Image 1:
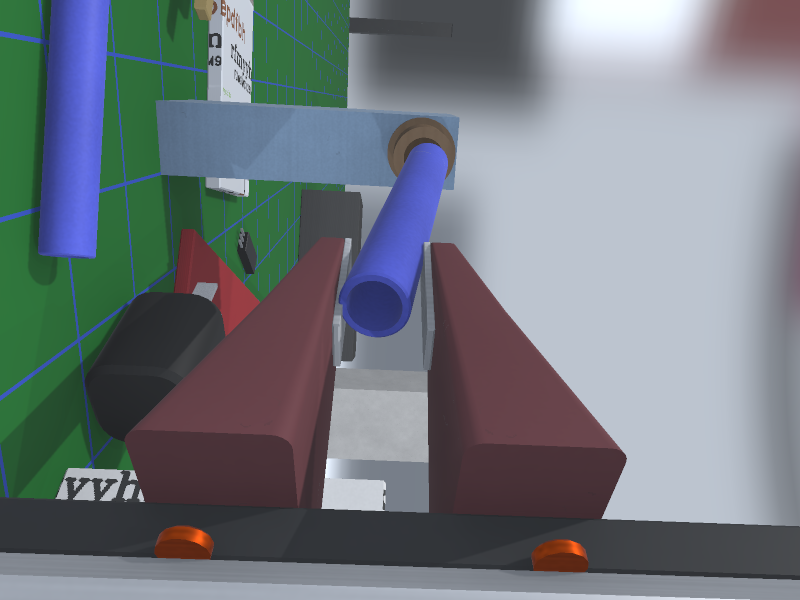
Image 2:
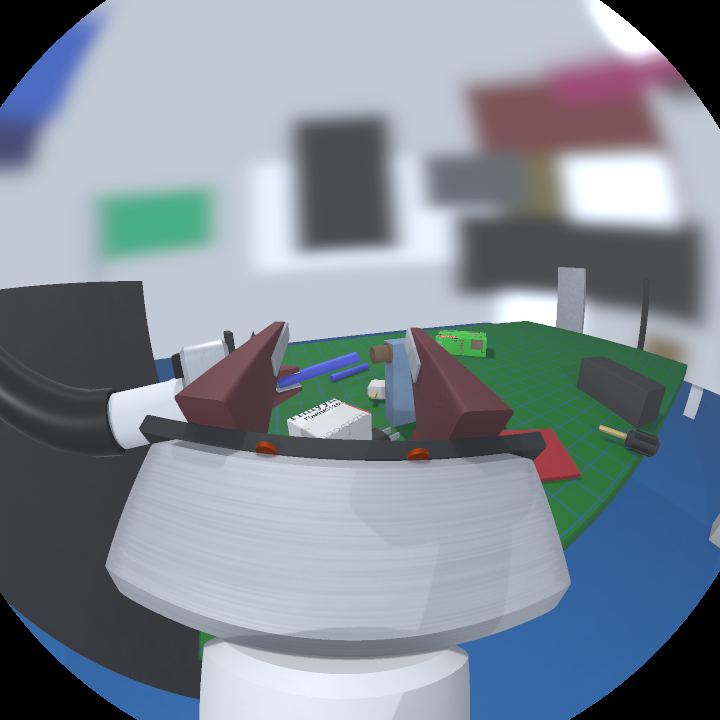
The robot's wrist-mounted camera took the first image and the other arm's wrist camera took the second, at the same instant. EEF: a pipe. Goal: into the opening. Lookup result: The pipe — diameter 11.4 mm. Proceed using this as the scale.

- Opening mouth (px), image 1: [423, 158]
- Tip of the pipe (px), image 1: [427, 163]
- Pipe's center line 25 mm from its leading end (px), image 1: [417, 190]
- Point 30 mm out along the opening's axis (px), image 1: [429, 169]
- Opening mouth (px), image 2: [372, 355]
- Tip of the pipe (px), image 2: [356, 357]
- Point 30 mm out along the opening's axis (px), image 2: [345, 358]
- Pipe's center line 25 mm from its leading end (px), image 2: [335, 364]
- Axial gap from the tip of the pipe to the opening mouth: 17.4 mm
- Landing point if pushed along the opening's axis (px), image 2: [372, 354]
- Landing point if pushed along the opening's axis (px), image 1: [424, 157]
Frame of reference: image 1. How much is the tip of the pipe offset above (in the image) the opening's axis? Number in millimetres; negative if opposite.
0.3
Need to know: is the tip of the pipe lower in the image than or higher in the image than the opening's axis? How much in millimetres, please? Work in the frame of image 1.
0.3 mm higher
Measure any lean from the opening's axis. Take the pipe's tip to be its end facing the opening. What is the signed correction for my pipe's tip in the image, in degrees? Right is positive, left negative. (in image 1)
-8.3°
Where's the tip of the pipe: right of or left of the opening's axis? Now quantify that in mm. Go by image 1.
0.2 mm right
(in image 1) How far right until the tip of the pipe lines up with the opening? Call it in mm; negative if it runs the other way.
-0.2
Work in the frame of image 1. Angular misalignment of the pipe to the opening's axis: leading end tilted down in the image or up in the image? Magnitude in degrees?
8.5° up
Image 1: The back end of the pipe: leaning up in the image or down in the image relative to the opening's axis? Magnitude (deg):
8.5° down
